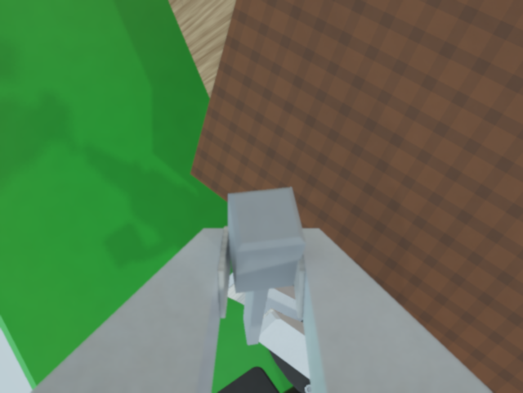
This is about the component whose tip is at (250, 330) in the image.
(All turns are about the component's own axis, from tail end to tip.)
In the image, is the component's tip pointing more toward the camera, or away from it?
away

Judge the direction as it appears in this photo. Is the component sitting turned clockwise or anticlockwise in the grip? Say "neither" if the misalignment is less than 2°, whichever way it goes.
anticlockwise
